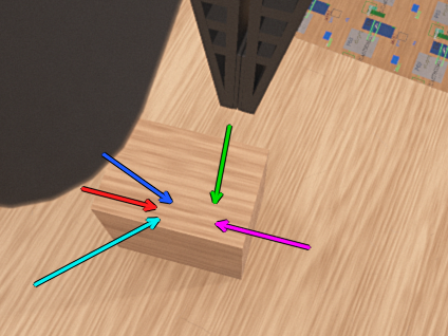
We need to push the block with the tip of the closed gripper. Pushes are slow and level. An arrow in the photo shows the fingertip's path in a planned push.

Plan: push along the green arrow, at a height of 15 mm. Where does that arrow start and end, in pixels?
From (229, 126) to (215, 201)

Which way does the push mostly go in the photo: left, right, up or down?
down

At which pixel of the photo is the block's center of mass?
(188, 202)

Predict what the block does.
It slides, and turns clockwise by about 15° (seen from above).
